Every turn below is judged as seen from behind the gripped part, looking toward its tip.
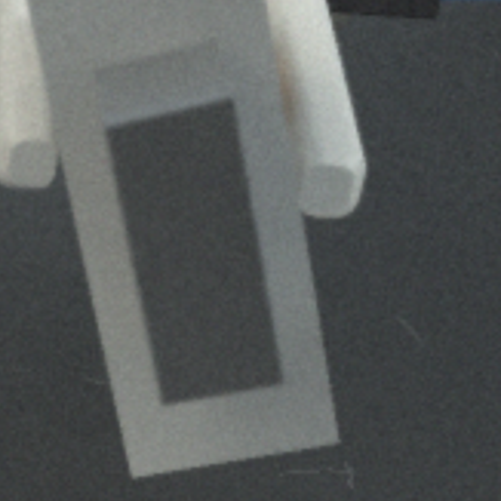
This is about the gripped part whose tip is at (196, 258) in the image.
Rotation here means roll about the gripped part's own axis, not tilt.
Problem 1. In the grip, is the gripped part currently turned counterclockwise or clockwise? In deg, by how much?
20° clockwise
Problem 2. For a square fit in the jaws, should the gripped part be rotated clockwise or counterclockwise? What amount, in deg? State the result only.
20° counterclockwise
